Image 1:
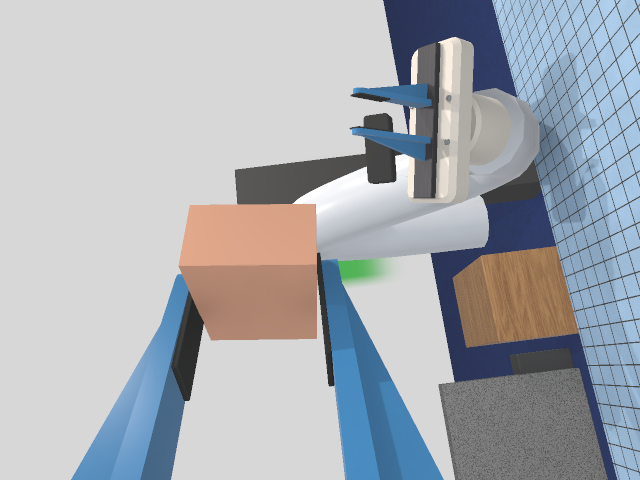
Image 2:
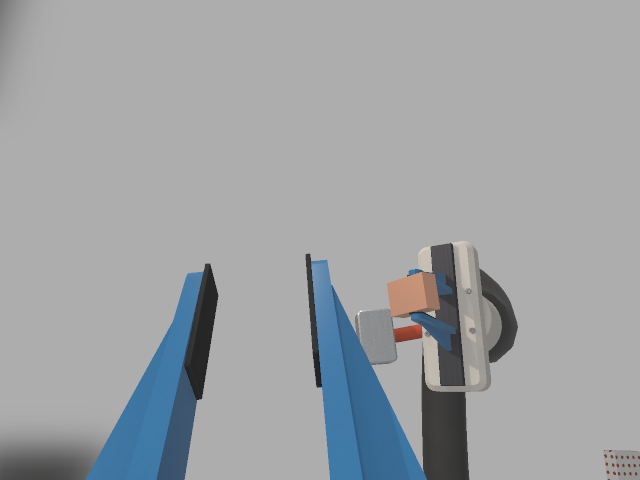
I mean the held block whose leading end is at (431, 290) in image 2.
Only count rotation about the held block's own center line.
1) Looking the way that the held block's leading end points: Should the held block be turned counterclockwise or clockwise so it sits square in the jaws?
Counterclockwise
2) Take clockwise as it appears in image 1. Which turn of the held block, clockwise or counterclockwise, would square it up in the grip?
Counterclockwise
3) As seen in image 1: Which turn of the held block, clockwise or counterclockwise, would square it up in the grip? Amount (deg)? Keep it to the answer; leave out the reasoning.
4° counterclockwise
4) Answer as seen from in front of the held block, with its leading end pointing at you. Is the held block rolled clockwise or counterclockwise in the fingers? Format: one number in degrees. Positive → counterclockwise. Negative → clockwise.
+4
